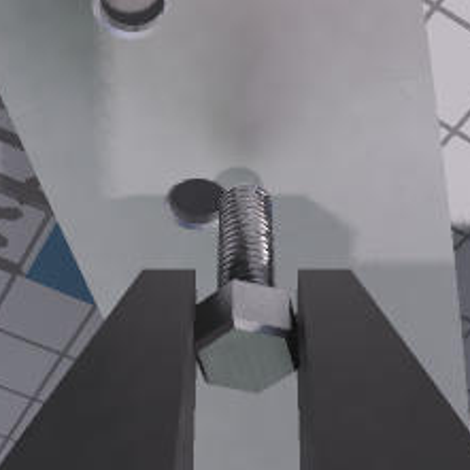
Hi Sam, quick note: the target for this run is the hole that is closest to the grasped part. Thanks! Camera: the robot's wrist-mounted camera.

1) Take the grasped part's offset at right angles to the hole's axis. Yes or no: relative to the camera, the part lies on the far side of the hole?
No

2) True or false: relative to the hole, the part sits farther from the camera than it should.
False

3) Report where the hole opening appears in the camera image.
[197, 204]

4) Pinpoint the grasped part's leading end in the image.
[245, 203]

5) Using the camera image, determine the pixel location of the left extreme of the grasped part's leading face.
[219, 202]

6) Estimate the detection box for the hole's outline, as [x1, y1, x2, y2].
[169, 181, 226, 226]

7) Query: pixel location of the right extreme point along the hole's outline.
[226, 205]

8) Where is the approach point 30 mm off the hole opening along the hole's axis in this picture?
[186, 401]

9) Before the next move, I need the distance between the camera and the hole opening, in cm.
11.3 cm

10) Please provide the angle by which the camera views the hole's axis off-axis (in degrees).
38.9

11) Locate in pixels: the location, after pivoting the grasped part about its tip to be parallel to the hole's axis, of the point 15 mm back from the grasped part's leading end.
[245, 298]

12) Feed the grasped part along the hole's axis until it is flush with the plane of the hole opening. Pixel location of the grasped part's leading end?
[245, 171]

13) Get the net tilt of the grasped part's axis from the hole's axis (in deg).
0.3
